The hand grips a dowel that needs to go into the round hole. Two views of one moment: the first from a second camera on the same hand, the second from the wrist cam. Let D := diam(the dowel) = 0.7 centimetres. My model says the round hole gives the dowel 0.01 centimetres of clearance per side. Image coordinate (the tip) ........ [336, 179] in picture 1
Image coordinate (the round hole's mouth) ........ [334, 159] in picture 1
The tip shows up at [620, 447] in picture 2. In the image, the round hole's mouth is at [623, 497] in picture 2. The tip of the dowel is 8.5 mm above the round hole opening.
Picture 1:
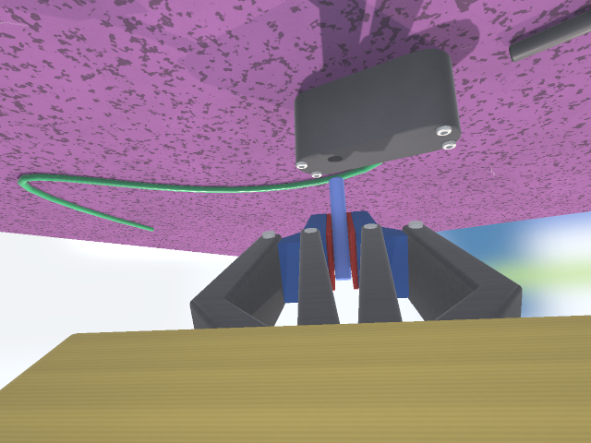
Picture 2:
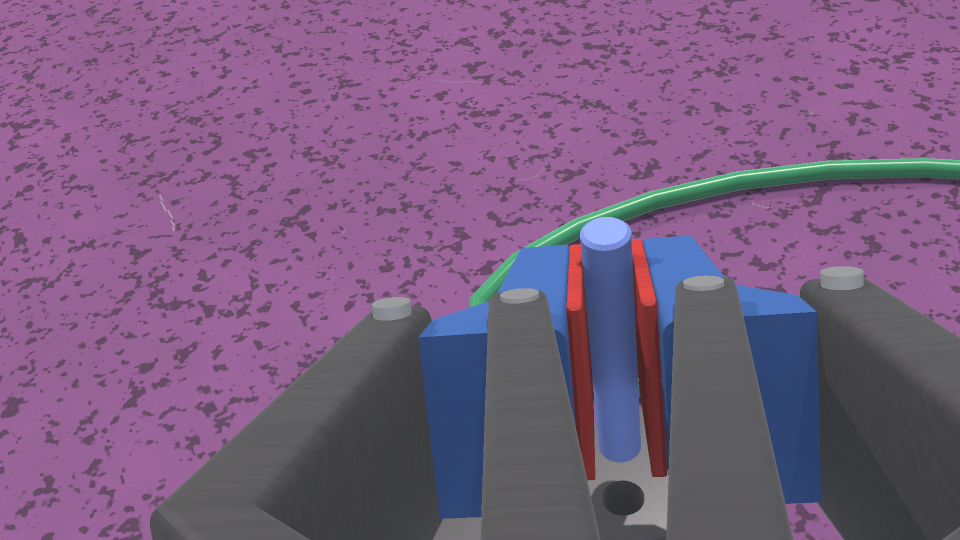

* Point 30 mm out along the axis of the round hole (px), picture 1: [338, 222]
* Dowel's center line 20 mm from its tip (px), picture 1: [339, 220]
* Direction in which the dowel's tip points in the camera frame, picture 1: [-0.04, -0.97, 0.24]
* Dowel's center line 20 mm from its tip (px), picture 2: [614, 365]
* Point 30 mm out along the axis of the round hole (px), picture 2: [618, 374]
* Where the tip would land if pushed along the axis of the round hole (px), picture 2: [621, 479]
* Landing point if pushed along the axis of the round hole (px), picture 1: [335, 162]

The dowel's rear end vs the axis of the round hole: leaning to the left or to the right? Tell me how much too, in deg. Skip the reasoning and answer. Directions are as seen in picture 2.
1° left

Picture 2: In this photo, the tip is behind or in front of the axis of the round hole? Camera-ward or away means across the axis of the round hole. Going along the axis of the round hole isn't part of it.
Behind

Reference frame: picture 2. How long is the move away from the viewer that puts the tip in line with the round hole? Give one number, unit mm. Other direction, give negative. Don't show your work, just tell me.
-3.7

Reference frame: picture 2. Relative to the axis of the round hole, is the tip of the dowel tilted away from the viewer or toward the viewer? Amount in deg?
1° away

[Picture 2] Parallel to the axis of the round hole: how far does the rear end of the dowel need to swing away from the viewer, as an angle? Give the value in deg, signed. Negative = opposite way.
1

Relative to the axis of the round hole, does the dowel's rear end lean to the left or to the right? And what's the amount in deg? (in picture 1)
1° right
